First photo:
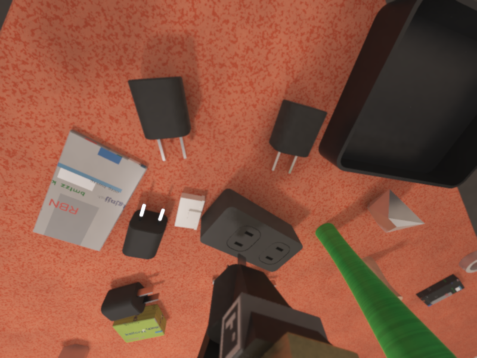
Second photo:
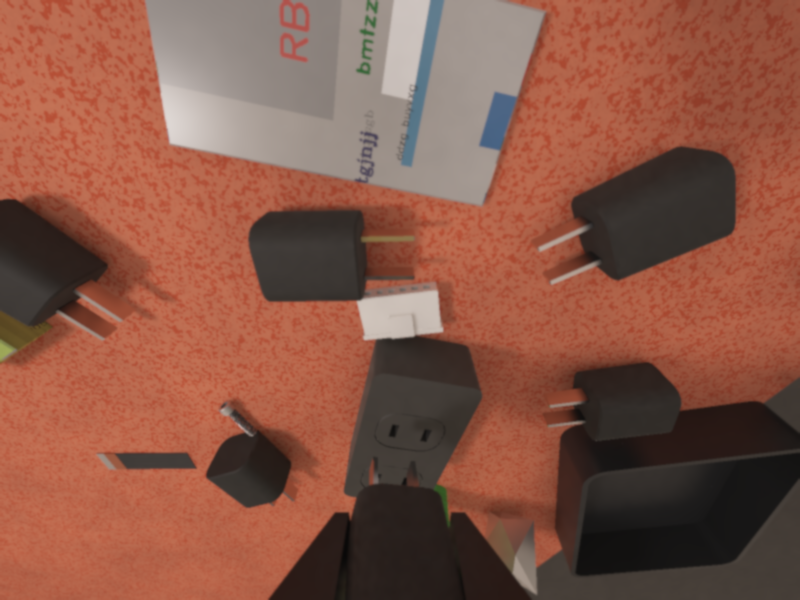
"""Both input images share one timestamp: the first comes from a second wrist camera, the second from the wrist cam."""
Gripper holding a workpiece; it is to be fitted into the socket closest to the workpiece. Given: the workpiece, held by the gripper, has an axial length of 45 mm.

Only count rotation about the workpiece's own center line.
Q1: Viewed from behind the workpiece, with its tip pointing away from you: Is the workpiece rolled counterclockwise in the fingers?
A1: no
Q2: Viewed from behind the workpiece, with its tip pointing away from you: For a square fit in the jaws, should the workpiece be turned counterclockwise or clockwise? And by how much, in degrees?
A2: 13° counterclockwise
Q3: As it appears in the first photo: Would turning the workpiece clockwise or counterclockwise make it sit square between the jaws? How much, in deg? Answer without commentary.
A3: 13° counterclockwise
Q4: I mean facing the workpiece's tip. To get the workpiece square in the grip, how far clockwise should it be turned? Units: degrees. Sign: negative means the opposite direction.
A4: 13
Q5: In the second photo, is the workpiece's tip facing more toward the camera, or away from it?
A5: away
